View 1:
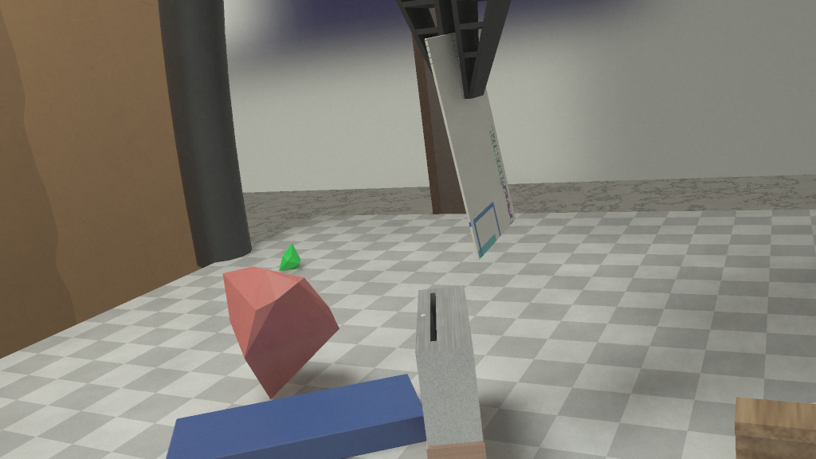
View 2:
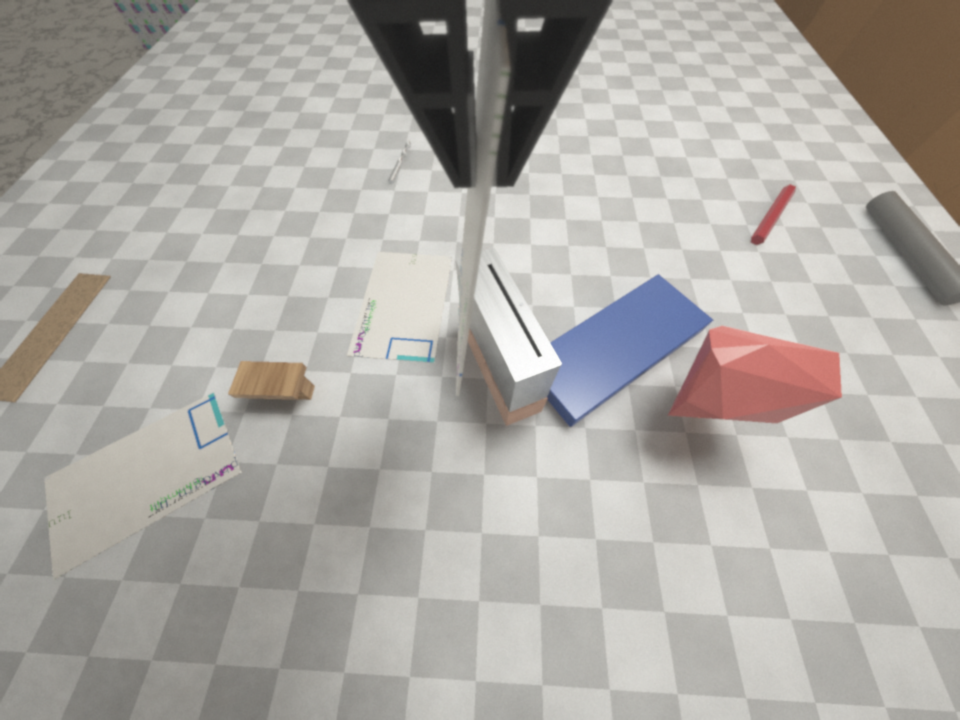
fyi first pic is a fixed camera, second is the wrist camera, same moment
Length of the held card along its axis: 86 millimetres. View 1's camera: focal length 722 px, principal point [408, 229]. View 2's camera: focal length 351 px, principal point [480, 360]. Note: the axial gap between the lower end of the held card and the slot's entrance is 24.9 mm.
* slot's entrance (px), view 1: [433, 314]
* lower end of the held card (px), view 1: [498, 238]
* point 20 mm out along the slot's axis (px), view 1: [427, 268]
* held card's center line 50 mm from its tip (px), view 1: [471, 122]
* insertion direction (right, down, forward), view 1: [0.12, 0.96, 0.23]
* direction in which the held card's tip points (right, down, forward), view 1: [0.25, 0.94, 0.22]
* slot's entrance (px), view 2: [512, 307]
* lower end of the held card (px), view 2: [459, 326]
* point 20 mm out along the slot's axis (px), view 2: [516, 277]
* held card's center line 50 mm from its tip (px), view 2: [473, 202]
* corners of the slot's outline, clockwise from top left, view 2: [486, 264], [491, 263], [543, 356], [537, 358]
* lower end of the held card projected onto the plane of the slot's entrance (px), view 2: [462, 359]
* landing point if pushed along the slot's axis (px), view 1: [503, 294]

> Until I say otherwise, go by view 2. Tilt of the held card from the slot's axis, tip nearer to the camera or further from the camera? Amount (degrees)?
nearer, 3°

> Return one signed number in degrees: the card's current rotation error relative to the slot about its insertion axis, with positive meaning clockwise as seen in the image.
22

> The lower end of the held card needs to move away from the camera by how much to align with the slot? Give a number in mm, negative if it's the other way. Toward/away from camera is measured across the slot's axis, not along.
27.4

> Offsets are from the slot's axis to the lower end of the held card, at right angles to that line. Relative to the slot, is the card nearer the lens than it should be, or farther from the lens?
Nearer

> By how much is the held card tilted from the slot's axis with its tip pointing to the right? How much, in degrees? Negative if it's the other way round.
-7

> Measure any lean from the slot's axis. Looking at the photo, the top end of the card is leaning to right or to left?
right
